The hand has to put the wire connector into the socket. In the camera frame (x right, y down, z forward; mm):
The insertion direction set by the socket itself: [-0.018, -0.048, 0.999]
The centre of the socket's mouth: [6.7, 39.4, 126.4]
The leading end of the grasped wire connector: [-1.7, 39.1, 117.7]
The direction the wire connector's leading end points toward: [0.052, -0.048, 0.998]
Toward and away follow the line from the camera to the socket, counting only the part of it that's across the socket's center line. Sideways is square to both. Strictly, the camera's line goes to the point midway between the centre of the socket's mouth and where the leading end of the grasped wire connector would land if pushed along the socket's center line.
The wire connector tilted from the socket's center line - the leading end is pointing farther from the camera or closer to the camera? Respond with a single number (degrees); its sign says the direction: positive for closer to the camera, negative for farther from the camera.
0
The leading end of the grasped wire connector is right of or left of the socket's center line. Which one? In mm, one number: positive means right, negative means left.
-8.5
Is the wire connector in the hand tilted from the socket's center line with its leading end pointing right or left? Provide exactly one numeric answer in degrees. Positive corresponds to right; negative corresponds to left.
4
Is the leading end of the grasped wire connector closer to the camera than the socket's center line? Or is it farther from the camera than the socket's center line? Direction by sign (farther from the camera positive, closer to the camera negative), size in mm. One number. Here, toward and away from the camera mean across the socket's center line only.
-1.6
